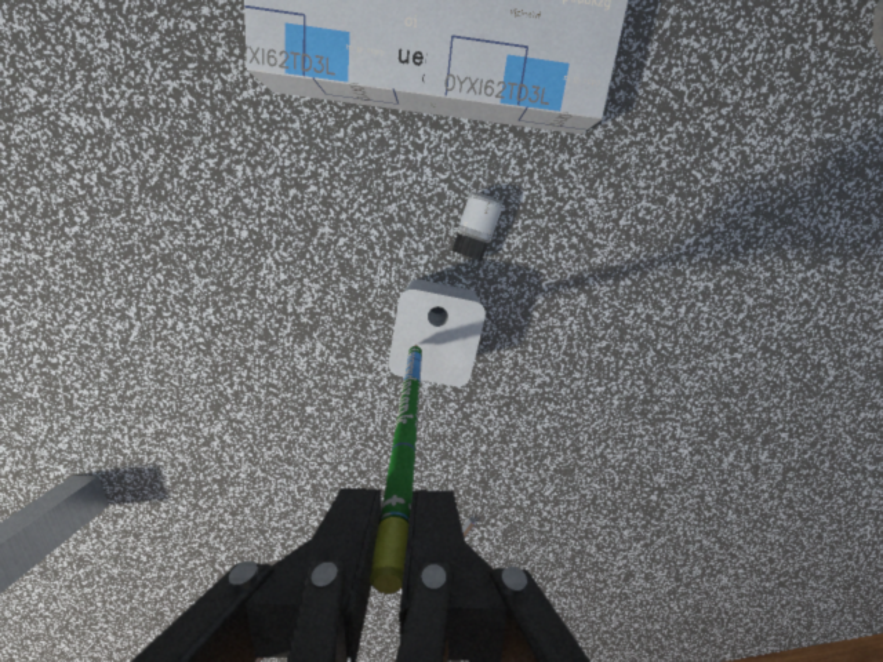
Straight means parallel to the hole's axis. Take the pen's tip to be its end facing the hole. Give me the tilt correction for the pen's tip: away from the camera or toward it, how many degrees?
Away from the camera, 2°
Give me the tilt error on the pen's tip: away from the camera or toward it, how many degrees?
Toward the camera, 2°
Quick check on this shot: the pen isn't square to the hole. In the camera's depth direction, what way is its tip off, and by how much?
Toward the camera, 2°
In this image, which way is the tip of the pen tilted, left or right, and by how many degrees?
Left, 2 degrees
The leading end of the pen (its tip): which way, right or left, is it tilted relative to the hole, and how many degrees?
Left, 2°
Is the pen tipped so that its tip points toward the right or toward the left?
Its tip points toward the left.
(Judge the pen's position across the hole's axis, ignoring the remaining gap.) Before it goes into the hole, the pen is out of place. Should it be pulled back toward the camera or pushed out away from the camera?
Pulled back
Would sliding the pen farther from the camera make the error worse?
Yes
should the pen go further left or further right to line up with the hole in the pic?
further right
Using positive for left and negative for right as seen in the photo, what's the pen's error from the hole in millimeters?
+10.5 mm
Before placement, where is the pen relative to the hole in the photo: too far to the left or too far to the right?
It's too far to the left.
